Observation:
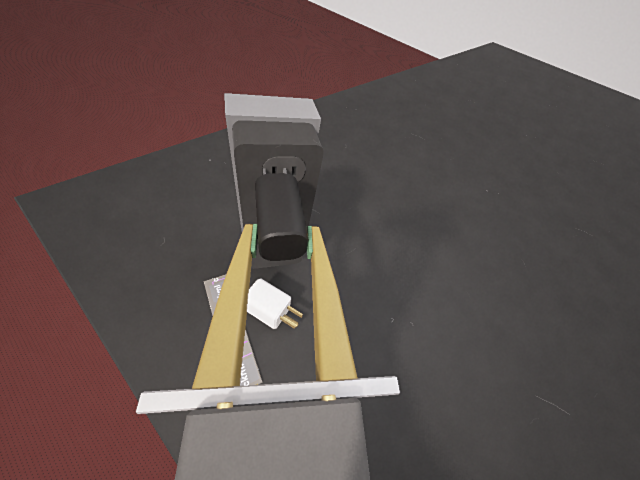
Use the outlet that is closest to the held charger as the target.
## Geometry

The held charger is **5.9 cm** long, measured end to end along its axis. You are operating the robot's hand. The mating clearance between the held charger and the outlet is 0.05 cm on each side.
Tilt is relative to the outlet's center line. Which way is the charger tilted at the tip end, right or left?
Right
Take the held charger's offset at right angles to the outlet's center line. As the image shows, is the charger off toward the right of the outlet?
No
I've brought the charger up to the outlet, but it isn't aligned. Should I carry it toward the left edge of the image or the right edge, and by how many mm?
The right edge, 6.2 mm
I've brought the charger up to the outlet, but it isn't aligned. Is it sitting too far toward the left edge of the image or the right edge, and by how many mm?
The left edge, 6.2 mm
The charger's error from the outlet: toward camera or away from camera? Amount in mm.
Toward camera, 1.5 mm.
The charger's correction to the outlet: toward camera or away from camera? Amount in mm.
Away from camera, 1.5 mm.
